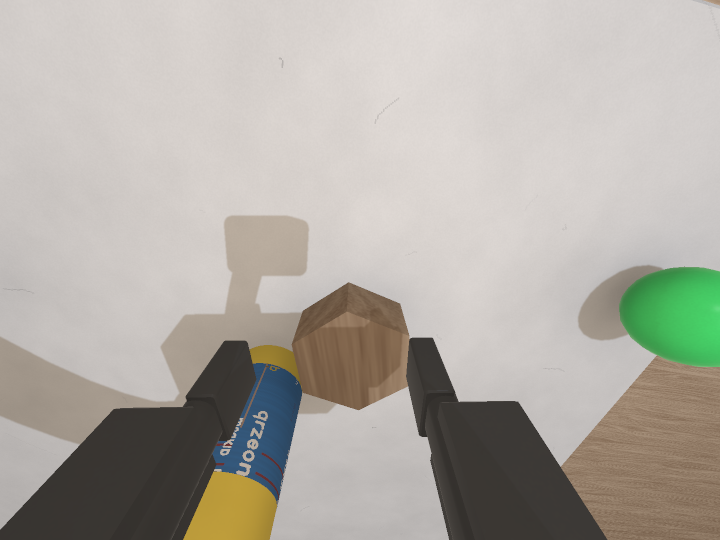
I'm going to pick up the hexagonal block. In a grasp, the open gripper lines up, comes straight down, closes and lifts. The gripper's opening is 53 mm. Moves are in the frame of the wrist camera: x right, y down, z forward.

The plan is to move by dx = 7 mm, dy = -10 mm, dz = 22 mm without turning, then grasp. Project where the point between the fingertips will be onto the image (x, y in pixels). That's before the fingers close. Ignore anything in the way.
(353, 318)

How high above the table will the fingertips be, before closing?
33 mm

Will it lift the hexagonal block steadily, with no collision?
No

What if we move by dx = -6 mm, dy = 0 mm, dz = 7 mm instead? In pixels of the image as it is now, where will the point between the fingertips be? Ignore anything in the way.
(315, 353)

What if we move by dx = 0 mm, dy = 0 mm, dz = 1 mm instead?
(330, 358)

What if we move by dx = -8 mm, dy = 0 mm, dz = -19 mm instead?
(290, 384)

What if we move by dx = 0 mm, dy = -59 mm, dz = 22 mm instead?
(336, 204)
